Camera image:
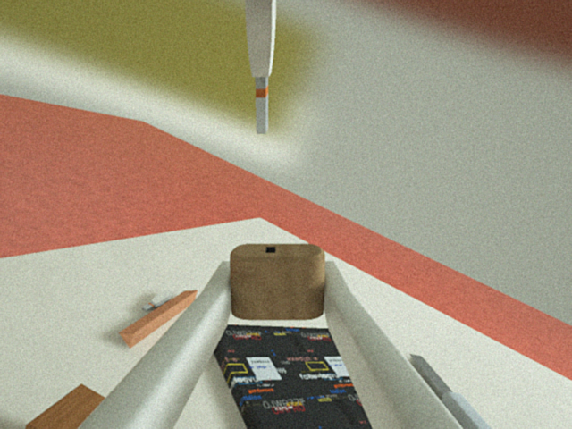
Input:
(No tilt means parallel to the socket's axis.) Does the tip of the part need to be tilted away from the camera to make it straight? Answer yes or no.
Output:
no
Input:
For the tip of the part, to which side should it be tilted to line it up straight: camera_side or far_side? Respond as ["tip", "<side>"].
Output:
["tip", "camera_side"]
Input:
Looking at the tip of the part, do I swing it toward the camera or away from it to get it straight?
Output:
Toward
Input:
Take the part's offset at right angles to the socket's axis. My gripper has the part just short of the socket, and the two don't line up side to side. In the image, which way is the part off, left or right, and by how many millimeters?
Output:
Left, 1.7 mm
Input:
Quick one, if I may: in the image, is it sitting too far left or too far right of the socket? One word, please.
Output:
left
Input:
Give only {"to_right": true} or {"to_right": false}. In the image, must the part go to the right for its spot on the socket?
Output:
{"to_right": true}
